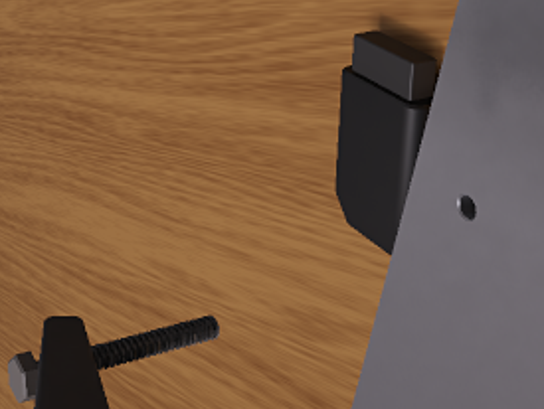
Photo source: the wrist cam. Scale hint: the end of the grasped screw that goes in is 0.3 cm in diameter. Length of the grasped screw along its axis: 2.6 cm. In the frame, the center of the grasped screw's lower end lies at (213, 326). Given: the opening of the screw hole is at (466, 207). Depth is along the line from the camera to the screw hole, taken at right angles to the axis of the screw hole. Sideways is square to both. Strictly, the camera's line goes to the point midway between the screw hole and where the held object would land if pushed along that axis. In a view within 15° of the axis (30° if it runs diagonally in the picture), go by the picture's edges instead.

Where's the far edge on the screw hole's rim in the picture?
(459, 209)
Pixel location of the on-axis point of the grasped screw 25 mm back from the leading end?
(25, 376)
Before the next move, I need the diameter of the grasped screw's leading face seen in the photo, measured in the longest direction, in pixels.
25 px
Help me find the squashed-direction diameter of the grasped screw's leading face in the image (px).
11 px
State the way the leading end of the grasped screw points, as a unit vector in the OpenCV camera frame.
[0.88, -0.07, 0.47]
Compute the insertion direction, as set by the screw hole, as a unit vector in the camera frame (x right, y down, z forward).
[0.90, -0.11, 0.42]
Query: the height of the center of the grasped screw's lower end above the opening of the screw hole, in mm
43.8 mm
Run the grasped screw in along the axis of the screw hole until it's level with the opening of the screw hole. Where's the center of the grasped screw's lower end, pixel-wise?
(487, 248)
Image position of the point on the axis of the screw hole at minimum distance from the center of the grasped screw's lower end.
(195, 278)
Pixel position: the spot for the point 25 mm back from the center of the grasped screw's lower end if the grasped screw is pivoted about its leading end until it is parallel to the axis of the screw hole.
(21, 381)
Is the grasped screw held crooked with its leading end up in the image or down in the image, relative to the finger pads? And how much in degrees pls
0°
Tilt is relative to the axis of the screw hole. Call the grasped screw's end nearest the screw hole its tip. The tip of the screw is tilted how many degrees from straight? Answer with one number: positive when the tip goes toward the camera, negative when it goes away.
-4°
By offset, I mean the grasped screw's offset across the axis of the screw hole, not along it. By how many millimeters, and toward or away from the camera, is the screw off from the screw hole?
1.5 mm toward the camera.
